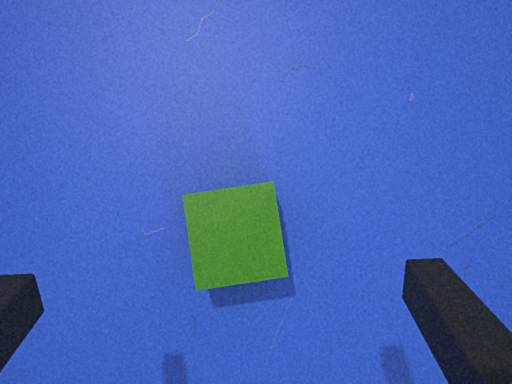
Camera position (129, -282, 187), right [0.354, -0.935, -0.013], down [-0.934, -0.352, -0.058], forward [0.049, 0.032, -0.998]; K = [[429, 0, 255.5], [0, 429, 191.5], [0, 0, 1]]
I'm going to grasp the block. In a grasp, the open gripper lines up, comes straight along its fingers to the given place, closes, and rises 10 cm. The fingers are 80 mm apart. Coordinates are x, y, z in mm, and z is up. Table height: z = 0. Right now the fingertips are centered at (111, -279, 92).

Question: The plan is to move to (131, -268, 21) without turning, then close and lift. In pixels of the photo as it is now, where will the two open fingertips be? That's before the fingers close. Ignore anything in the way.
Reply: (126, 203) and (332, 195)

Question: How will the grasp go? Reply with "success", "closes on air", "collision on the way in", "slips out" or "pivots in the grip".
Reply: success

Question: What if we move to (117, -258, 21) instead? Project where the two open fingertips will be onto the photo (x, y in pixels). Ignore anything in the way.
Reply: (89, 227) and (295, 219)

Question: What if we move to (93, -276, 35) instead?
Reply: (96, 312) and (324, 303)

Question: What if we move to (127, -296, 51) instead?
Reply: (174, 244) and (429, 234)
